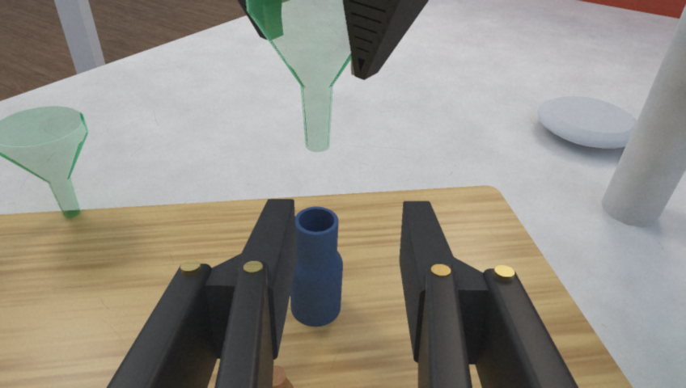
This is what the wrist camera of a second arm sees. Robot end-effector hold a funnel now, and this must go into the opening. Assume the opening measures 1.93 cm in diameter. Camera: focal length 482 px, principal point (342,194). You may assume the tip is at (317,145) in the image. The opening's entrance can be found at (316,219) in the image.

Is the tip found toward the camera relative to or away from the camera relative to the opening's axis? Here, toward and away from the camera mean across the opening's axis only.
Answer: Away
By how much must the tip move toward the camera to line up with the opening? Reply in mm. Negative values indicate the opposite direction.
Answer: 3
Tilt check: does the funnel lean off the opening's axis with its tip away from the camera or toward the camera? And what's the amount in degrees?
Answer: Toward, 1 degree
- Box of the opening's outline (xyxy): [298, 208, 334, 231]
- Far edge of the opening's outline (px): (316,208)
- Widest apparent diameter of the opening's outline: 36 px
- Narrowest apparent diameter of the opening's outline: 23 px
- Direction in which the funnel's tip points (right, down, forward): [-0.02, 0.81, 0.59]
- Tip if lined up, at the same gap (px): (317,149)
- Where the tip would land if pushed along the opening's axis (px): (316,216)
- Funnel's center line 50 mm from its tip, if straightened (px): (318,45)
